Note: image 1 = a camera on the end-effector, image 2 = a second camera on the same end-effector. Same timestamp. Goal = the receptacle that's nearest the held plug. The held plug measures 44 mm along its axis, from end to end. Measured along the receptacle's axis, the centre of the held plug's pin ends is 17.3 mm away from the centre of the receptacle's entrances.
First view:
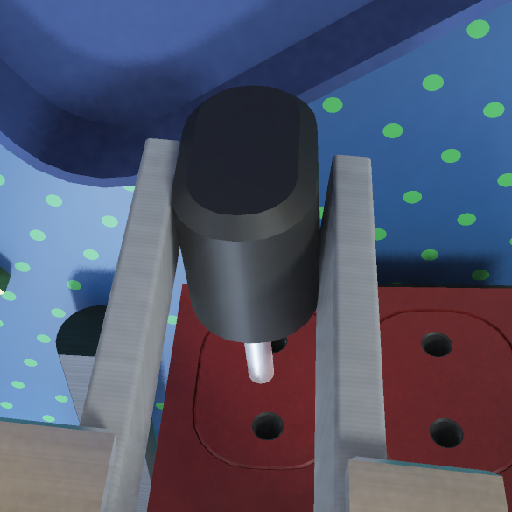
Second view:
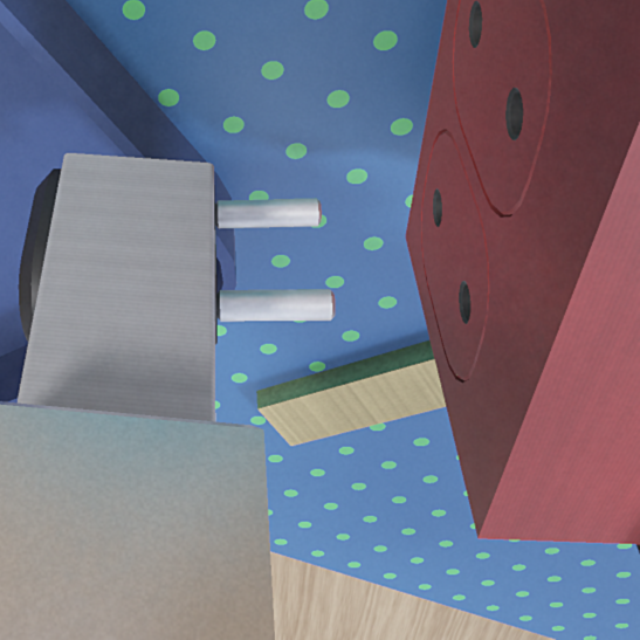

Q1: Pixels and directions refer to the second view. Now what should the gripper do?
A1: It's lined up and straight, so slide it straight in.
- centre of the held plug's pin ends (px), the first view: (264, 328)
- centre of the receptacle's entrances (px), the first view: (270, 381)
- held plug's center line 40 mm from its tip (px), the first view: (247, 165)
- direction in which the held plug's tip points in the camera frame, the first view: [0.12, 0.72, 0.68]
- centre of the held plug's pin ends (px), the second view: (326, 255)
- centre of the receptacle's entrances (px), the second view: (450, 252)
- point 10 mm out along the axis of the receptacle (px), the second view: (378, 253)
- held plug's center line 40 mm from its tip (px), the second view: (61, 260)
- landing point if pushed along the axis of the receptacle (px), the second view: (450, 253)
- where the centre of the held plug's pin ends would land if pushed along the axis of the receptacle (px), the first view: (269, 382)
